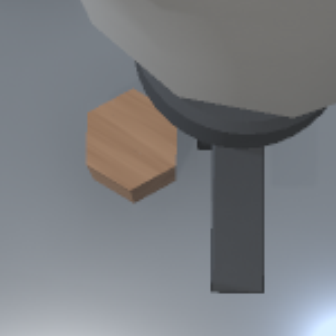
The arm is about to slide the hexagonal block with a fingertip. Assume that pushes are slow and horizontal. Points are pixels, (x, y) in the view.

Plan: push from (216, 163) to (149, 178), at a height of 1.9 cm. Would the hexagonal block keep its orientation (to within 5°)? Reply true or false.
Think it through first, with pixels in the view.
In the view, it goes mostly left.
The center of mass is at (133, 148).
The push's line passes below the center of mass.
Pushing left, below the center of mass, turns it clockwise.
Answer: false
